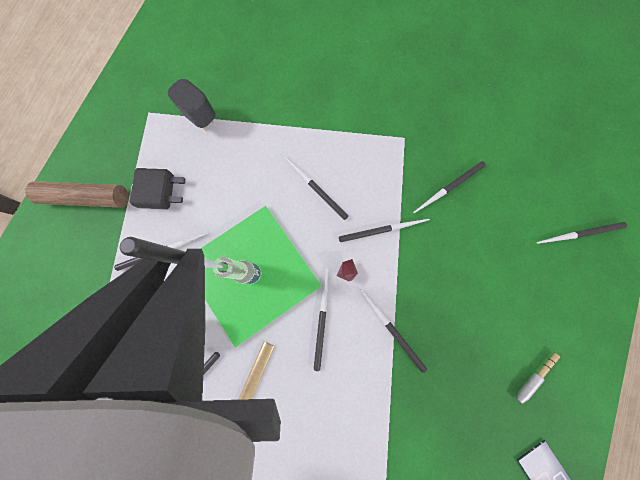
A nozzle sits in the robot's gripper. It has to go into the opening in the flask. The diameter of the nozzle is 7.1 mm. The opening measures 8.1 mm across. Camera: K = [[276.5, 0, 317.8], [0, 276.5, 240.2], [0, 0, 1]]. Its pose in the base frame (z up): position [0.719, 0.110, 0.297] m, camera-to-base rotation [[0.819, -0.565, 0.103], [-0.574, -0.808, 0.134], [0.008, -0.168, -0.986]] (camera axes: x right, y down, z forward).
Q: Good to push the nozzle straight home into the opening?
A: Yes. It's lined up and straight, so slide it straight in.
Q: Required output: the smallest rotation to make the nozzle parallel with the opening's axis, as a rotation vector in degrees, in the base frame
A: [0, 0, 0]
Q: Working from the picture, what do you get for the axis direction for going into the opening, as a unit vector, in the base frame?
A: [0.00, 0.00, -1.00]
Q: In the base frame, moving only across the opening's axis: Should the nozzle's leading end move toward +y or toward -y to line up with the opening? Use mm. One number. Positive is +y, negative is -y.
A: -0.1
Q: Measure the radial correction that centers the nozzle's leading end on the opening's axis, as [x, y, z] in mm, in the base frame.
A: [-0.1, -0.1, 0.0]
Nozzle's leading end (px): (222, 266)
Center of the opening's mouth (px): (222, 267)
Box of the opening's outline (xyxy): [217, 261, 228, 272]
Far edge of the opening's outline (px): (217, 266)
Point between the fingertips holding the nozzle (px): (181, 251)
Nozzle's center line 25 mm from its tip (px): (208, 263)
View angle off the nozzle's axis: 19°
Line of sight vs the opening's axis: 19°
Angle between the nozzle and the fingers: 50°
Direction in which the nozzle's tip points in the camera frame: [-0.01, 0.17, 0.99]
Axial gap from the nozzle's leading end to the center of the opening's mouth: 1.6 mm
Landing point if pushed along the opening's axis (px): (222, 266)
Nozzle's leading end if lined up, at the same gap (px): (222, 267)
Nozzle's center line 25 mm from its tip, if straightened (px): (208, 263)
